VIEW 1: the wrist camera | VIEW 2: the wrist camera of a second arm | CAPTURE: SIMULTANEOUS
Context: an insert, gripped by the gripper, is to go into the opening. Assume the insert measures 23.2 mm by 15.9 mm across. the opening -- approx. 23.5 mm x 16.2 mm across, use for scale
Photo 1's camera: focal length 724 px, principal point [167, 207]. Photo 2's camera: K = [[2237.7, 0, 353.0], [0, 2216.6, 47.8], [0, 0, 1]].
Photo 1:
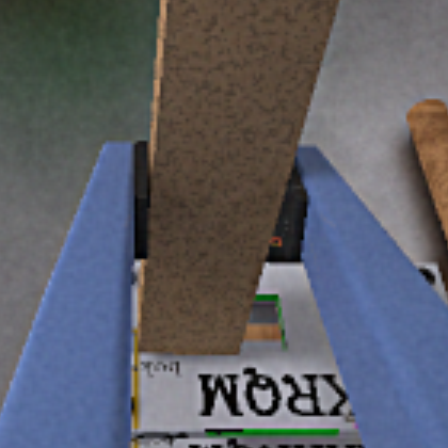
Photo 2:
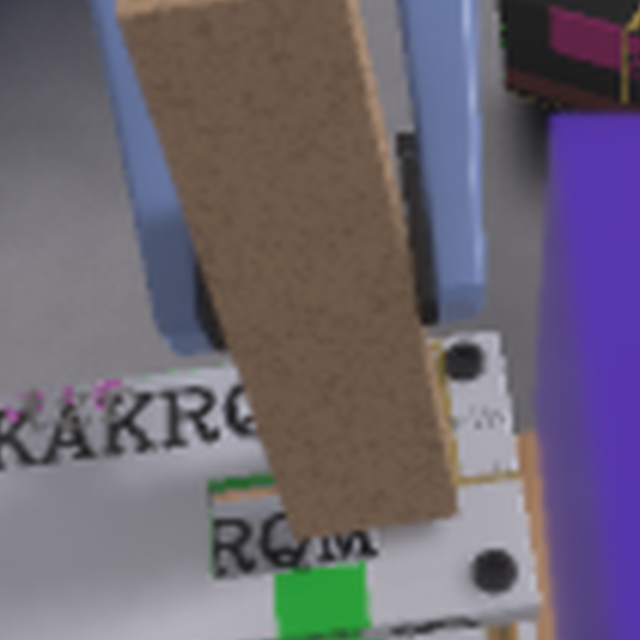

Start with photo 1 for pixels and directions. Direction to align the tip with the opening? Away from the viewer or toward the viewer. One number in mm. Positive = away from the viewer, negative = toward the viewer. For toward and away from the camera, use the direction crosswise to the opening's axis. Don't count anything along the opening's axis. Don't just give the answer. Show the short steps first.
Photo 1: tip at [186, 325], opening at [234, 321]
Photo 2: tip at [371, 478], opening at [292, 519]
Let g be the gap along the axis, d the offset away from photo 1's camera, and s the offset to the right in photo 1
s ≈ -11.1 mm
In photo 1 it looks -3.2 mm out along the axis: 0.55 g + 0.84 d + 0.05 s = -3.2
In photo 2 it looks 2.8 mm out along the axis: 0.51 g - 0.82 d + 0.28 s = 2.8
Solving: g = 3.2 mm, d = -5.2 mm
Answer: 5.2
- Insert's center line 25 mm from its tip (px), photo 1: [198, 259]
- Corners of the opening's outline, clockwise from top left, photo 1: [185, 293], [278, 293], [287, 350], [187, 350]
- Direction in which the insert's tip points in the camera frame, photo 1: [-0.07, 0.67, 0.74]
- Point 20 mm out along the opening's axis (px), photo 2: [274, 446]
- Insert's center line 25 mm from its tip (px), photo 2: [346, 386]
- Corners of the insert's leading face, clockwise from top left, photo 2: [286, 442], [446, 418], [459, 516], [294, 540]
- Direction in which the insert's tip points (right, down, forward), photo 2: [0.14, 0.64, 0.75]
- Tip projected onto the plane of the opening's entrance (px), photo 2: [373, 490]
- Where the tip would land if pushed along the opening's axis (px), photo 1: [186, 332]
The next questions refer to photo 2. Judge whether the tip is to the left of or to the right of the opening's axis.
Right
